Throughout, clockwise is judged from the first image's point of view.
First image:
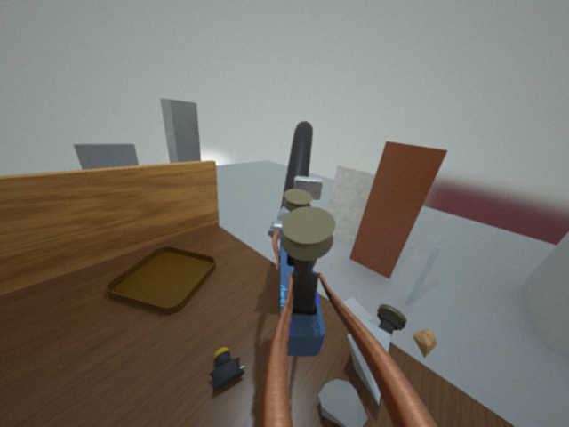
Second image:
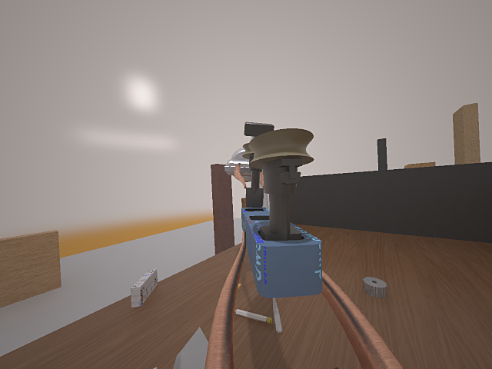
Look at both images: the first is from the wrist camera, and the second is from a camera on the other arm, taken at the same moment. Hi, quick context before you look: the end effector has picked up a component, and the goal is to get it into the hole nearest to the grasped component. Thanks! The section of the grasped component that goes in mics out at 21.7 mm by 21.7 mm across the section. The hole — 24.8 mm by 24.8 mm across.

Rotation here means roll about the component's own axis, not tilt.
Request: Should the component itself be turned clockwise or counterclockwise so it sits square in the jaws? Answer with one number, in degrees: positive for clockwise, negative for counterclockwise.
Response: -16
